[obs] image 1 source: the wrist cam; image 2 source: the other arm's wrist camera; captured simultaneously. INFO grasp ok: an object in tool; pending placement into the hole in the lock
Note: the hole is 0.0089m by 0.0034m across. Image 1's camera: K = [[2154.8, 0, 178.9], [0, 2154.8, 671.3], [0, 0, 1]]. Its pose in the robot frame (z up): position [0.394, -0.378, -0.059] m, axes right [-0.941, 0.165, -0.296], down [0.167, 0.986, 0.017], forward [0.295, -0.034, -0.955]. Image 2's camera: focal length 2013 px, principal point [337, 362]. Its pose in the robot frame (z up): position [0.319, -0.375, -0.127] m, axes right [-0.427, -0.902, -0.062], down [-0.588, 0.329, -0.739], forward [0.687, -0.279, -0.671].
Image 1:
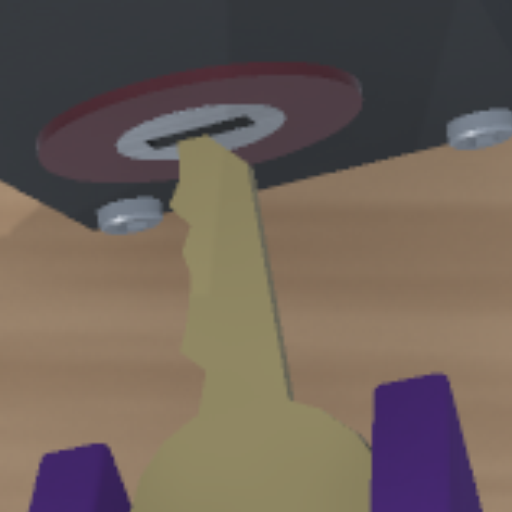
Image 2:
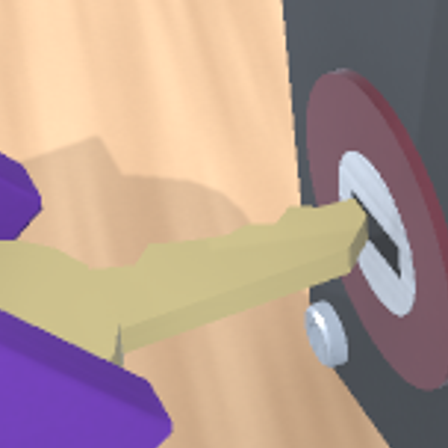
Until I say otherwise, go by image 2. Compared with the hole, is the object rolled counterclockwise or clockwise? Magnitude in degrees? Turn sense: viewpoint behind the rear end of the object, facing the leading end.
clockwise, 3 degrees

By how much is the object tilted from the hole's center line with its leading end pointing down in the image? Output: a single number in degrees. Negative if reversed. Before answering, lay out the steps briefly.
Leading end at [360, 218]
20 mm back along its center line: [132, 299]
If it were straight, that would be at [131, 298]
The difference has a component of 0.9 px down in the image
At about 12.83 px/mm, that's 0.9 / 12.83 = 0.1 mm
Its rear end leans asin(0.1 / 20) = 0° that way
Answer: 0
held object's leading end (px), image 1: [195, 142]
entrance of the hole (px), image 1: [200, 132]
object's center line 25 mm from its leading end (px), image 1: [248, 442]
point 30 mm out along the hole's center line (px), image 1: [260, 489]
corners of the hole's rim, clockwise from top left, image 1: [143, 141], [246, 114], [257, 124], [156, 149]
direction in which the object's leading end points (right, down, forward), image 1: [-0.17, -0.98, 0.04]
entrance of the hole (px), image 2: [376, 233]
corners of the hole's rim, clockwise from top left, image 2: [351, 188], [399, 247], [401, 280], [353, 220]
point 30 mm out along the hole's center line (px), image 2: [31, 354]
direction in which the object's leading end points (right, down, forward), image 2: [0.90, -0.33, 0.29]
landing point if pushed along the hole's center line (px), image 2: [374, 214]
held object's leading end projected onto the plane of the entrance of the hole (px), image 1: [193, 127]
